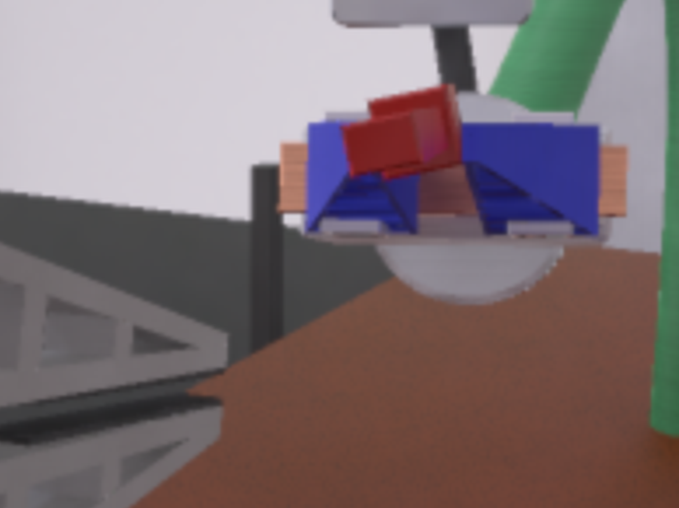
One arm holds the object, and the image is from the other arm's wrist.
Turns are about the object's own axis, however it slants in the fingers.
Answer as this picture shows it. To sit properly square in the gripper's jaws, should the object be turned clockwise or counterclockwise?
Clockwise

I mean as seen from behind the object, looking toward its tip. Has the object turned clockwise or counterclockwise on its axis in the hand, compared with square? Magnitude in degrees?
12° clockwise
